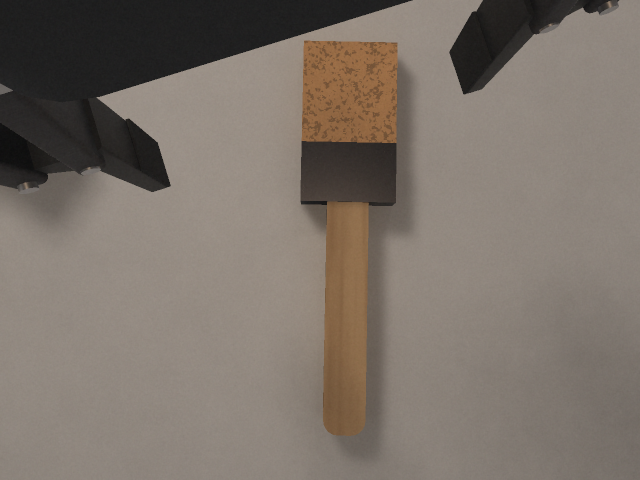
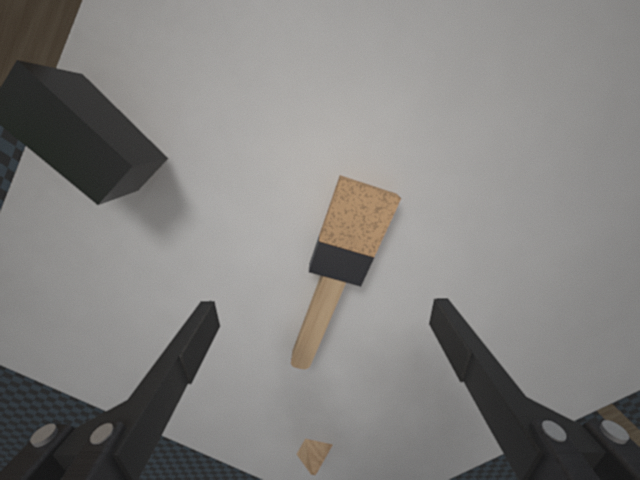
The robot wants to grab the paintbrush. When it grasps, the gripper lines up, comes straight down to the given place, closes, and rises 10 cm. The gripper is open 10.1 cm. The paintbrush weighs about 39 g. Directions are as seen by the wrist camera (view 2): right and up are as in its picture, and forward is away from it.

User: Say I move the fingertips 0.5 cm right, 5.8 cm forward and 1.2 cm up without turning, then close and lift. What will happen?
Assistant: The fingers miss it, and close on air.
